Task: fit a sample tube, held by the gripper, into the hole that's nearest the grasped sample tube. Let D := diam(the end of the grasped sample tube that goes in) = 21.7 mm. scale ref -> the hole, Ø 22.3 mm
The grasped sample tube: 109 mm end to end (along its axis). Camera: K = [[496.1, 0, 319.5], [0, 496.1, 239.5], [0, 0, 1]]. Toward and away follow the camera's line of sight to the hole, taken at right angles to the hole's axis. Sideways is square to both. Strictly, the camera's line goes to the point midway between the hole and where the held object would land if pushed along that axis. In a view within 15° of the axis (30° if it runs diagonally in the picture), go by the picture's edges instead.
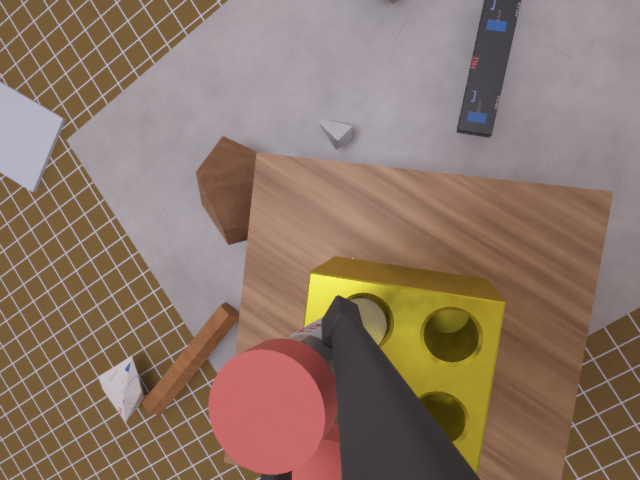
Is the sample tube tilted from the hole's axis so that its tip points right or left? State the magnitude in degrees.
5 degrees right
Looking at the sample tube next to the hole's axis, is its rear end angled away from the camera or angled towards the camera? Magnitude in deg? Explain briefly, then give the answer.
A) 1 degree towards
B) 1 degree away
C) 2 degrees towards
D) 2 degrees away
Tip at (361, 323)
50 mm back along its center line: (332, 349)
If it were straight, that would be at (340, 361)
The difference has a component of 5.6 px towards the camera
At about 2.96 px/mm, that's 5.6 / 2.96 = 1.9 mm
Its rear end leans asin(1.9 / 50) = 2° that way, so its tip points away from the camera
Answer: C
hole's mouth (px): (364, 322)
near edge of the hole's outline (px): (376, 299)
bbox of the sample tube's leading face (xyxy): [338, 300, 384, 346]
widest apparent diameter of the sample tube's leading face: 47 px
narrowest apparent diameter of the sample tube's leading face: 45 px
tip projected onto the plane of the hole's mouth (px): (362, 321)
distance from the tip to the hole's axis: 0.9 mm
